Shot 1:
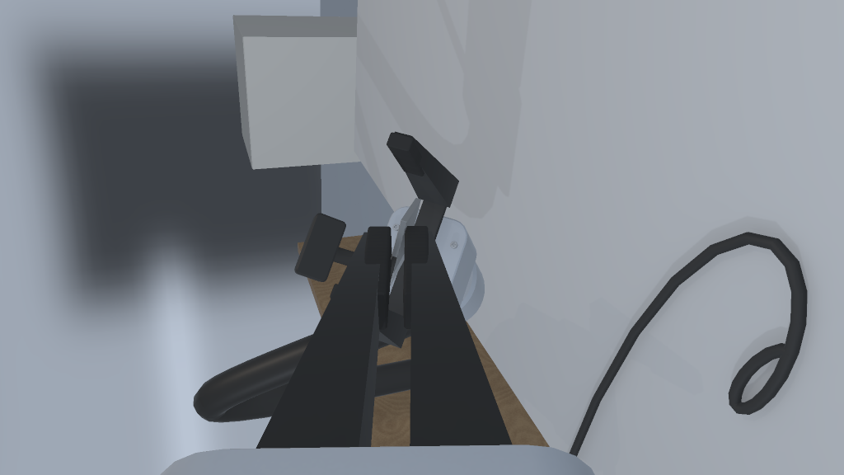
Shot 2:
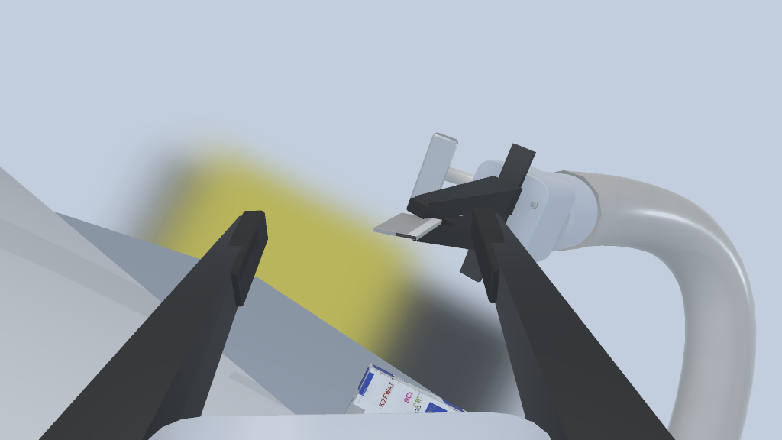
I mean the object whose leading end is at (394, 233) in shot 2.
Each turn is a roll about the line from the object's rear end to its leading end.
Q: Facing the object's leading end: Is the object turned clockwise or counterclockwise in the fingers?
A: counterclockwise
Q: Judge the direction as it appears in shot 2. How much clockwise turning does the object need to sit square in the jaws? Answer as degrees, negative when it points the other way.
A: 15
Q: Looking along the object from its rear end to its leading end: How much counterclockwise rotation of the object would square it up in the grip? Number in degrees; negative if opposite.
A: 15
